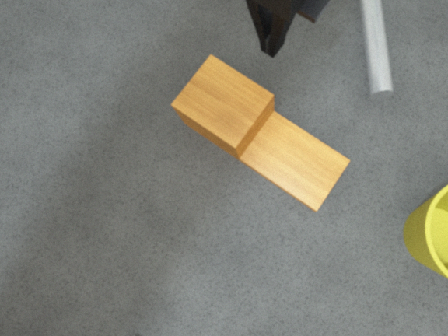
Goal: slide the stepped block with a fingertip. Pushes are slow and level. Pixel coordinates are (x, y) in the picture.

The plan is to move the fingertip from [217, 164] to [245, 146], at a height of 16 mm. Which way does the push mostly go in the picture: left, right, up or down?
right

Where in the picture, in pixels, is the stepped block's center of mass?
[242, 122]

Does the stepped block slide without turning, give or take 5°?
No
